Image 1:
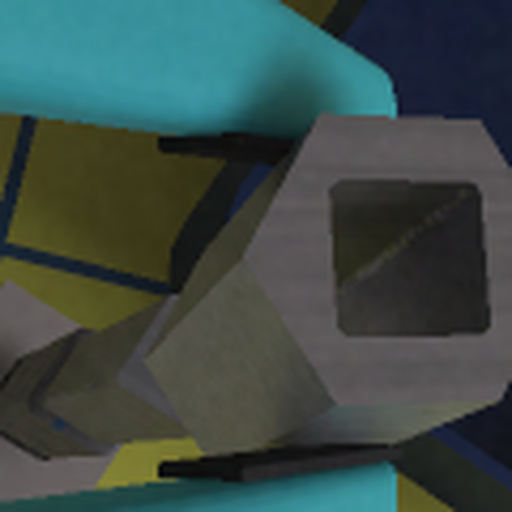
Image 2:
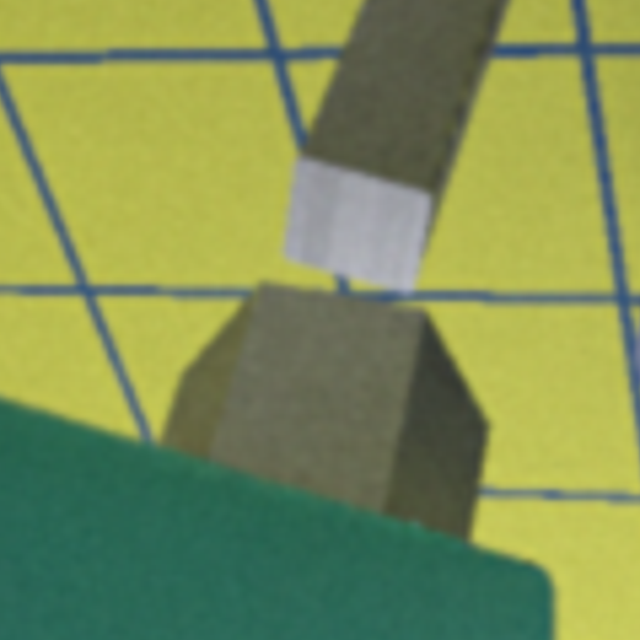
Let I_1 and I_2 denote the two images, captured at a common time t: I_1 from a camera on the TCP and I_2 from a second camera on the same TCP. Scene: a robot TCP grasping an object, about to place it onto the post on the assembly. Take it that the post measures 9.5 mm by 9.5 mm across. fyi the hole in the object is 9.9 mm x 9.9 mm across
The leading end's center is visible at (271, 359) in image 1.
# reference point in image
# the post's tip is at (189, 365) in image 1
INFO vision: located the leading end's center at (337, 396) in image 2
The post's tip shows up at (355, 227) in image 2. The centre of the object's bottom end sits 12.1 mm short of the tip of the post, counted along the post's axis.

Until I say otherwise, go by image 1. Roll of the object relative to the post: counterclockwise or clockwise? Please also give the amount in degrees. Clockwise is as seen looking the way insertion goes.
34 deg counterclockwise
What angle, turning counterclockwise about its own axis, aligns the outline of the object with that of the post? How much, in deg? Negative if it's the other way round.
-34
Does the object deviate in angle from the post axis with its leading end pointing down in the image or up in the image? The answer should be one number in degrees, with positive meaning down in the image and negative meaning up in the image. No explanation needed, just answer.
6
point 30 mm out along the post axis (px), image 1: (273, 342)
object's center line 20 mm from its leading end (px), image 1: (334, 313)
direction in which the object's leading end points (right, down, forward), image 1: [-0.37, 0.19, 0.91]
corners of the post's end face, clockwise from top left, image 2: (295, 155), (432, 194), (412, 295), (282, 258)
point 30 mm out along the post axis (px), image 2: (232, 554)
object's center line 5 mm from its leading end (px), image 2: (324, 447)
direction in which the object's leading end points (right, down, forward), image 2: [0.10, -0.75, 0.66]
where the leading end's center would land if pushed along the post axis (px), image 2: (380, 275)
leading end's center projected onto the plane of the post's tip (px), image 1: (238, 367)
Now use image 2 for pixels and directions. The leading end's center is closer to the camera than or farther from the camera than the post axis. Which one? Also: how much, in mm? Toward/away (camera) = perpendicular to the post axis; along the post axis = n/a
3.4 mm farther
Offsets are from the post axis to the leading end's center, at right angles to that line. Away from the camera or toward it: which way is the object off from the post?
away
